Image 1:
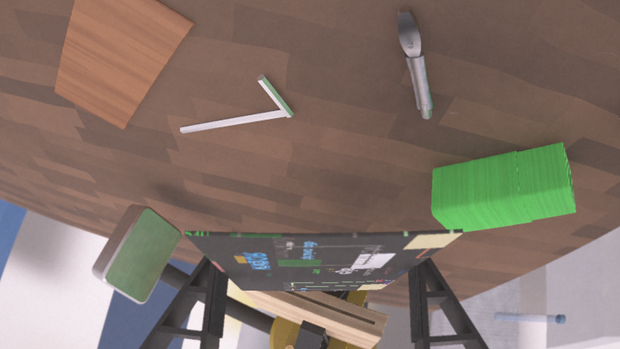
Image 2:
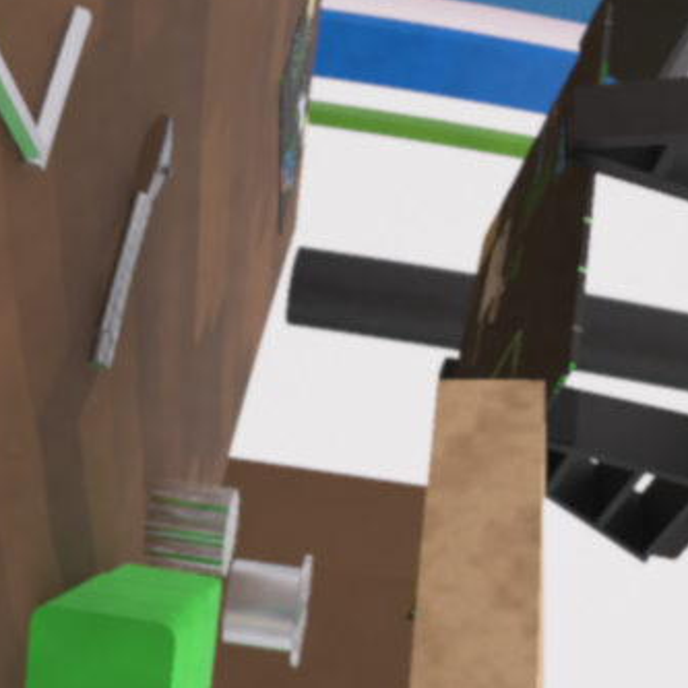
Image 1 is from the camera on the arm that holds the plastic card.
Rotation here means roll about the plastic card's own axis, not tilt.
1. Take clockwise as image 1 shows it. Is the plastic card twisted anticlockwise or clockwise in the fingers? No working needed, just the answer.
Anticlockwise

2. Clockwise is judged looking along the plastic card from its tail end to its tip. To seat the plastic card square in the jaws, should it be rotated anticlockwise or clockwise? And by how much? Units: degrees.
2° clockwise

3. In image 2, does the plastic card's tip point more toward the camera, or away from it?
Toward
